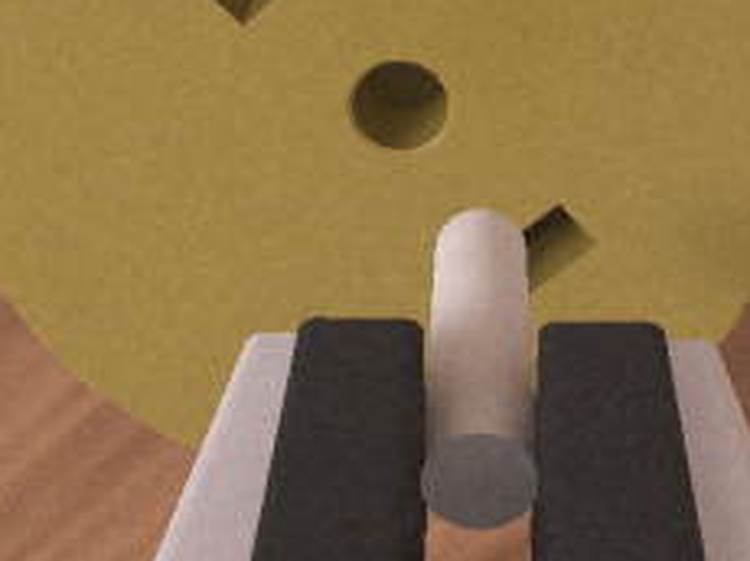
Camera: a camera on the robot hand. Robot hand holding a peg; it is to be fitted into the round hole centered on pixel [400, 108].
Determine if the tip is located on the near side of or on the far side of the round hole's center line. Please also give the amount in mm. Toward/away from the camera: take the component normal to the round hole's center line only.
3 mm to the far side
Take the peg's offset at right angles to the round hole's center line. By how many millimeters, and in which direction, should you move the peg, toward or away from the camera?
3 mm toward the camera
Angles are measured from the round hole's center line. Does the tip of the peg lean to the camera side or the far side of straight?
It leans to the far side, by 4°.
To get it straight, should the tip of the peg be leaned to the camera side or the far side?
Lean it 4° to the camera side.
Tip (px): (480, 250)
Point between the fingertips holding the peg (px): (479, 431)
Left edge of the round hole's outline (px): (352, 105)
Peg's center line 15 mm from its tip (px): (480, 351)
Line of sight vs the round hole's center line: 25°
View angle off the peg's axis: 27°
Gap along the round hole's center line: 17 mm
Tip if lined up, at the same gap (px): (387, 206)
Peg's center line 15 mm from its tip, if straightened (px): (479, 366)
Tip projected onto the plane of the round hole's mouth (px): (482, 148)
